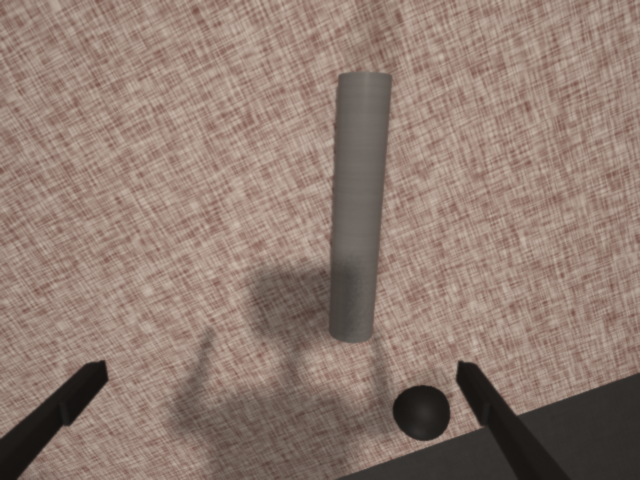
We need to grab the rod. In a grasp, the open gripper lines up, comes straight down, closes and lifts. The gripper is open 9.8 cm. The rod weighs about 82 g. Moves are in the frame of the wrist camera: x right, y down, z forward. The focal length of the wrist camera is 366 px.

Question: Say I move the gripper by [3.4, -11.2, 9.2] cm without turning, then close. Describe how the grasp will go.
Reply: It's held firmly, and lifts cleanly.

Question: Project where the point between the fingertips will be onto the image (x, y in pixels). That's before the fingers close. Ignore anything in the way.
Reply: [363, 97]
